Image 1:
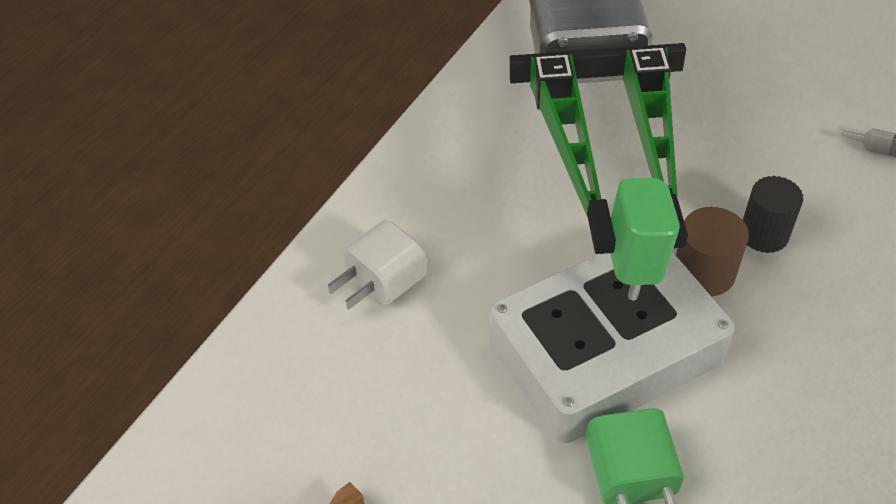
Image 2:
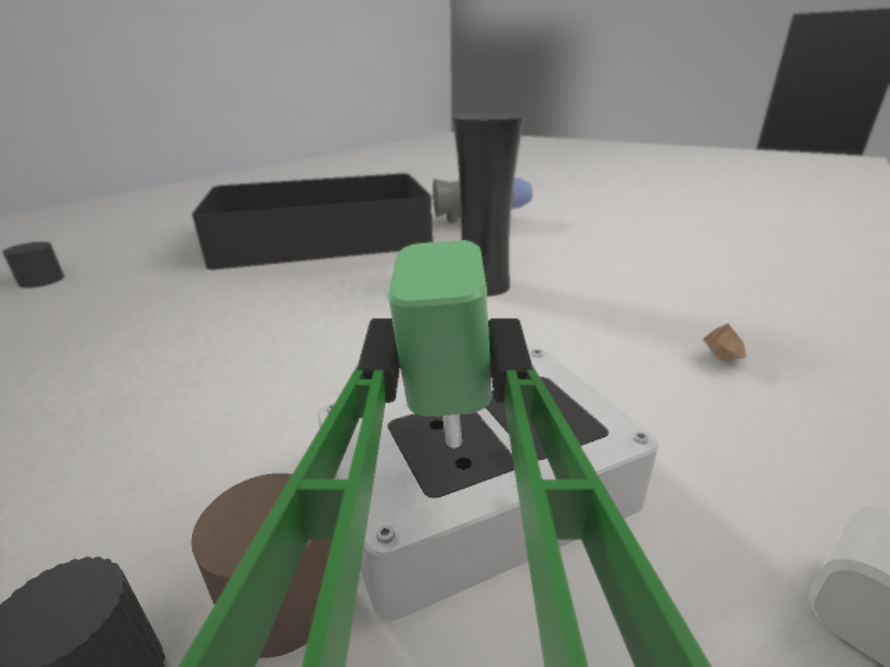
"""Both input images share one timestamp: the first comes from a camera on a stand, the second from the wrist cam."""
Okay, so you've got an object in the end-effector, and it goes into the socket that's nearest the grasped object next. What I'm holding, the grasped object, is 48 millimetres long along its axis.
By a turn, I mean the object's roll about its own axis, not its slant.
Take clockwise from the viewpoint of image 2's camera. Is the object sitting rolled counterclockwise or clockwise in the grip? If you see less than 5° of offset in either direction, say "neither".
neither
